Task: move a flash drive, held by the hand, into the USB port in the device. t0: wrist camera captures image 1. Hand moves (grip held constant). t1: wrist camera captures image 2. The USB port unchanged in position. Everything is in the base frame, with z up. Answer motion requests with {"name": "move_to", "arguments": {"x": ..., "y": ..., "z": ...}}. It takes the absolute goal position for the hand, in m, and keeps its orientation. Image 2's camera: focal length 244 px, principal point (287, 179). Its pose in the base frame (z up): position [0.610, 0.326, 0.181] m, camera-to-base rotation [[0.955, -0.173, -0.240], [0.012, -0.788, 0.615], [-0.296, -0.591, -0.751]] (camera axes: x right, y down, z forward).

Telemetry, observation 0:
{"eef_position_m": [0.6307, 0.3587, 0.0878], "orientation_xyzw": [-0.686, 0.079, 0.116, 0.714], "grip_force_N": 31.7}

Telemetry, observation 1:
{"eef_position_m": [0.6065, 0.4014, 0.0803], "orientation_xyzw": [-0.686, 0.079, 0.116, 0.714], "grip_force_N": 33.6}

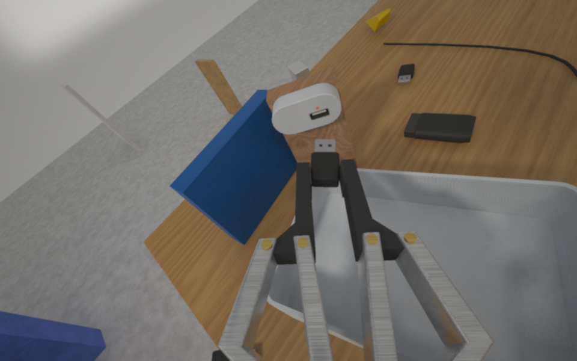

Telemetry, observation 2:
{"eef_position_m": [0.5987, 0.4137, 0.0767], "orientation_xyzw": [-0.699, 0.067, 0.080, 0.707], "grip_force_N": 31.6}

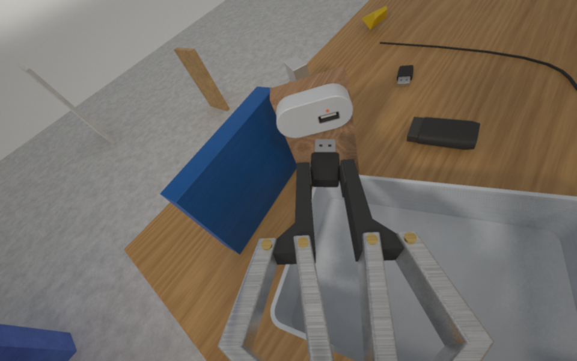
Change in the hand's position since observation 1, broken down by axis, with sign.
[-0.0078, 0.0123, -0.0036]

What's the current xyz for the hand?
[0.5987, 0.4137, 0.0767]

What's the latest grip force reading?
31.6 N
